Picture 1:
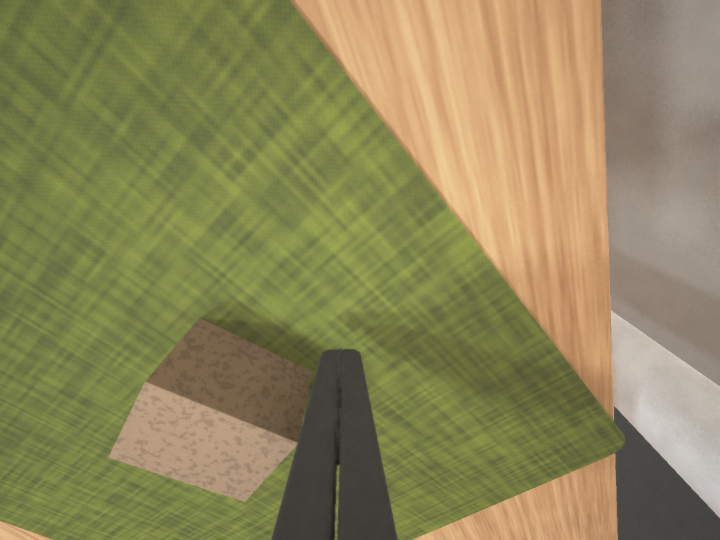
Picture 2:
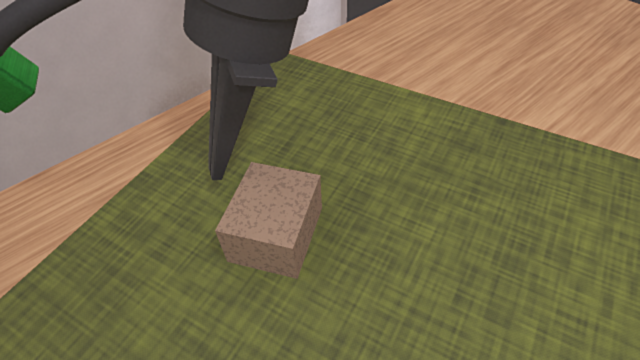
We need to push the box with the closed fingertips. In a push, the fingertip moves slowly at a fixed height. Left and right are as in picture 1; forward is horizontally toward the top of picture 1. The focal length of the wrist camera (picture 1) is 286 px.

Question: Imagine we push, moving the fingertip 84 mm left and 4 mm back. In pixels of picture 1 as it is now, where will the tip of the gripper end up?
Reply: [151, 360]

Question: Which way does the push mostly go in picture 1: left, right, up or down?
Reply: left

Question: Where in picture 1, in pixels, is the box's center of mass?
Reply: [222, 409]

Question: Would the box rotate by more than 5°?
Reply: Yes.

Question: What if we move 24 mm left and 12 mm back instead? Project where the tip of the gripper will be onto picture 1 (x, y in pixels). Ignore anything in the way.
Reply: [288, 373]

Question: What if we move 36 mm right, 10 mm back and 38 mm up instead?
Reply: [445, 455]

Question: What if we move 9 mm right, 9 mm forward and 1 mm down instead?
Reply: [362, 334]

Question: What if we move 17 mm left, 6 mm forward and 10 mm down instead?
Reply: [306, 327]

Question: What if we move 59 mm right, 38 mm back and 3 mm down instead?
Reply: [462, 407]
